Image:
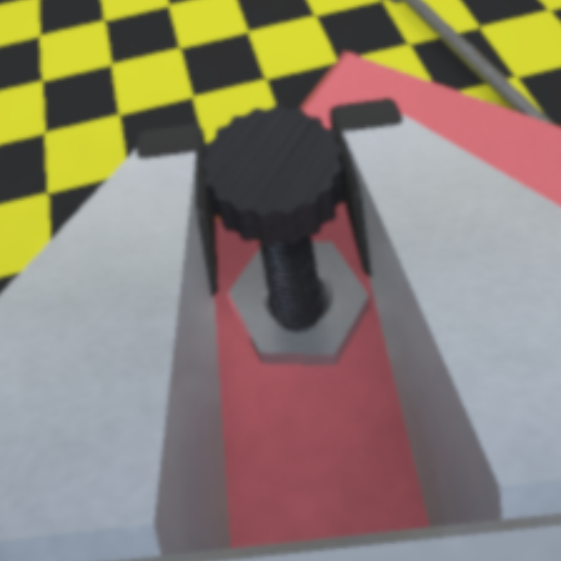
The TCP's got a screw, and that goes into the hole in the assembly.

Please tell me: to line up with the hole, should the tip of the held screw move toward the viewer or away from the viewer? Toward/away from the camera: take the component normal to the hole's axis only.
Away

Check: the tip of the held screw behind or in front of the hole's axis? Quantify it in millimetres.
2 mm in front

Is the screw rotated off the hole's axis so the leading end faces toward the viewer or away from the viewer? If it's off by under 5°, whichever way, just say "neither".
neither

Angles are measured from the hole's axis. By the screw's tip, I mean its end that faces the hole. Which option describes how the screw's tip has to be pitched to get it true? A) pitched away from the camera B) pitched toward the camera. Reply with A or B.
A
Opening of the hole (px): [297, 294]
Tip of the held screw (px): [297, 310]
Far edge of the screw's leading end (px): [294, 287]
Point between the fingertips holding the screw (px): [270, 152]
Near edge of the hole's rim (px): [301, 322]

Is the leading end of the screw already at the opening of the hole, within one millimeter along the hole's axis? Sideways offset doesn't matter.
Yes
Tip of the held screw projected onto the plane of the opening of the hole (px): [297, 311]
